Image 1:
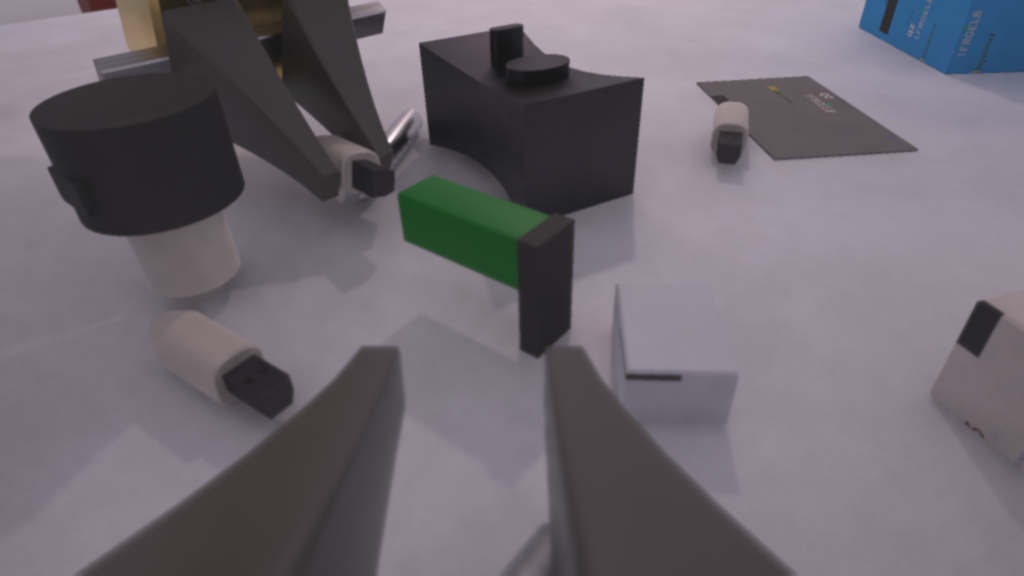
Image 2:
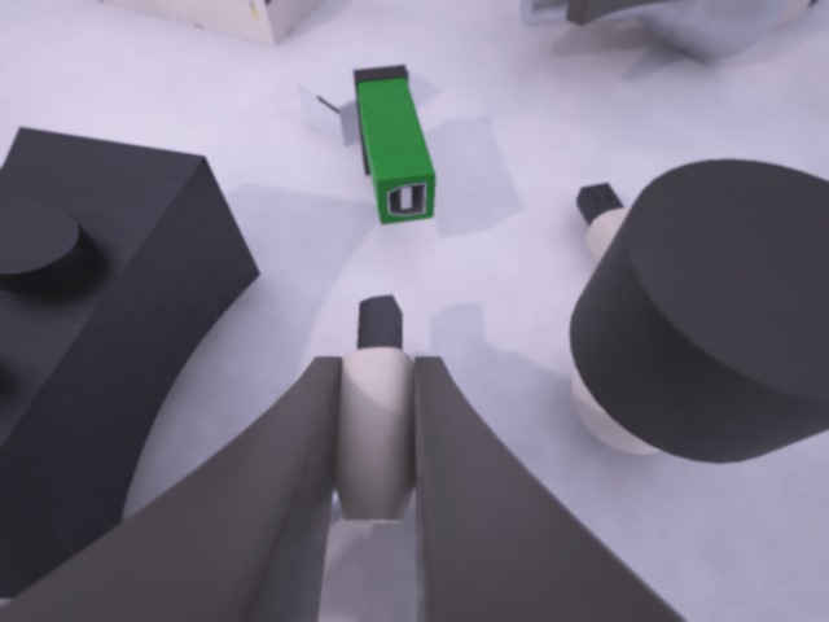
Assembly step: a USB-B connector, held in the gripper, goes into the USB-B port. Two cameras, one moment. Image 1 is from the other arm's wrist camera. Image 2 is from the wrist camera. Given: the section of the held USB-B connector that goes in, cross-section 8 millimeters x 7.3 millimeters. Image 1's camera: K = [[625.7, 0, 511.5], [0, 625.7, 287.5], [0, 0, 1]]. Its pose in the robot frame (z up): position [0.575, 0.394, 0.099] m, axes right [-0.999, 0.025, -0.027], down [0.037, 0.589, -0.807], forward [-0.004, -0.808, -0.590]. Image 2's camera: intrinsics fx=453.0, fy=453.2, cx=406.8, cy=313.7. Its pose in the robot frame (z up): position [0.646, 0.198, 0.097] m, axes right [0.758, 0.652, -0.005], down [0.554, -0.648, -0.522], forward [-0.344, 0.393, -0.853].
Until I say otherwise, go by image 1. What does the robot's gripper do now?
Swing the USB-B connector's tail end 3.3° down in the image and 10.1° closer to the camera, pivoting on its tip. Twist it 13.8° clockwise, as seen from its tail end. Shift the USB-B connector 2.8 mm down in the image and 10.1 mm closer to the camera. Then slide it straight in.

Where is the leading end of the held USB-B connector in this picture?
(384, 183)

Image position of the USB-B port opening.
(419, 208)

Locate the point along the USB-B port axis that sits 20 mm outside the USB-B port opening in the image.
(365, 187)

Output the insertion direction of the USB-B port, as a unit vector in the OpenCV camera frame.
[0.79, 0.34, -0.51]

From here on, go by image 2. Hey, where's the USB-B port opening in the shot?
(406, 200)

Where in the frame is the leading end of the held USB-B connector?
(380, 305)

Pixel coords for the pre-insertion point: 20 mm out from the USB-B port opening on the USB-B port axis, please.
(423, 270)

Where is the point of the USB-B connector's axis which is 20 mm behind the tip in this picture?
(377, 400)

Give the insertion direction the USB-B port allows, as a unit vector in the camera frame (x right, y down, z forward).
[-0.17, -0.84, 0.52]

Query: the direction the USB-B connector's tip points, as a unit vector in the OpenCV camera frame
[0.00, -0.88, 0.47]

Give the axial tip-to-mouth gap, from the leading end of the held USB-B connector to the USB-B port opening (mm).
24.2

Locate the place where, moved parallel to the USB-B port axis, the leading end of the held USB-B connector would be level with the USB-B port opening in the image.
(365, 218)

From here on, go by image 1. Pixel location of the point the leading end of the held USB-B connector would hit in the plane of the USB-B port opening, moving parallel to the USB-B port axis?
(447, 207)
